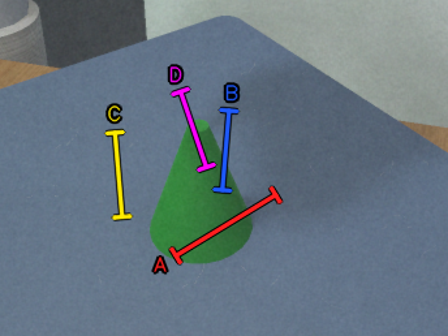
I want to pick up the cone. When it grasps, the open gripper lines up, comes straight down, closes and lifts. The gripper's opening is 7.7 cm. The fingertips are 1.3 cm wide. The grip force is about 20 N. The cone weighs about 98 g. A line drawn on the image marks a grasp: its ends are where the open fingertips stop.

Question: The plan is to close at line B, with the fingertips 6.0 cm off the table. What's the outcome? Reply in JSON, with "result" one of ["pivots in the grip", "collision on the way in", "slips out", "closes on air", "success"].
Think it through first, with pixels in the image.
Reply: Open fingertips: (229, 110) and (222, 190)
Way in: clear.
The fingers overlap it by 0.9 cm from their tips.
They meet a corner or a slope.
That's too steep for friction to hold.
Answer: {"result": "slips out"}
